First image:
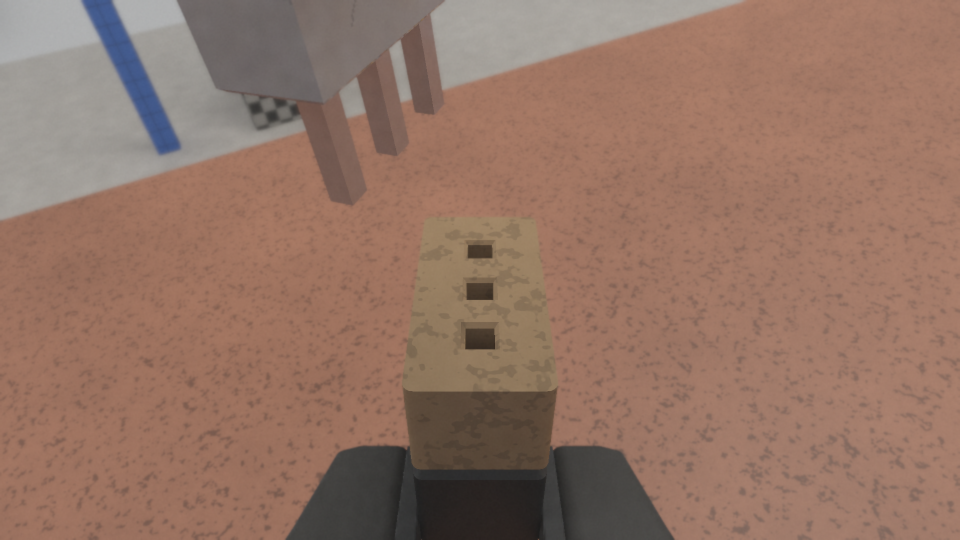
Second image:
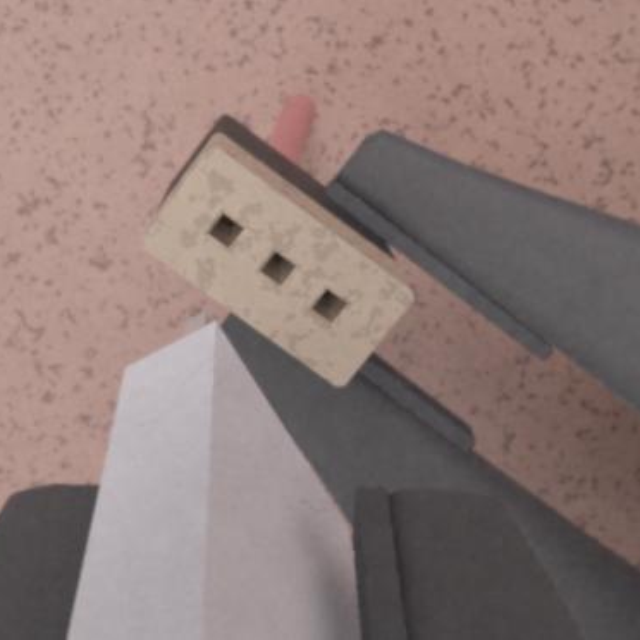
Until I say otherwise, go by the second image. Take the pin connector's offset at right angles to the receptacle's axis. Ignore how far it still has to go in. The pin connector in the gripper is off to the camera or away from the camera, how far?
Away from the camera, 5 mm.

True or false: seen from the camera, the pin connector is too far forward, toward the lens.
False

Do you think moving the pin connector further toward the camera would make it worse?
No

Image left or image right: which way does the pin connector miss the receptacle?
Image left

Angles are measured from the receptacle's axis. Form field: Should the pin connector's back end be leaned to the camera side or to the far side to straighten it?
The back end should be leaned 8° to the camera side.

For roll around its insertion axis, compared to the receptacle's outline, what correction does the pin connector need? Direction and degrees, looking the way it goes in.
Counterclockwise 24°
